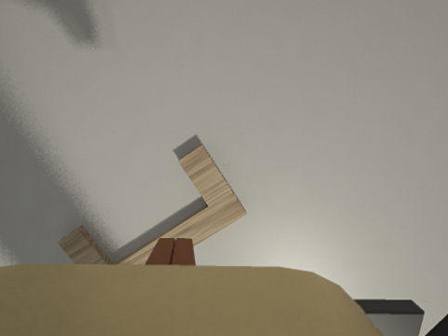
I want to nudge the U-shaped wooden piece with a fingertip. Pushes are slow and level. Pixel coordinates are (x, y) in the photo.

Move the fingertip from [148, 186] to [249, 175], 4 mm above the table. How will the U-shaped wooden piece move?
It slides, and turns clockwise by about 25° (seen from above).
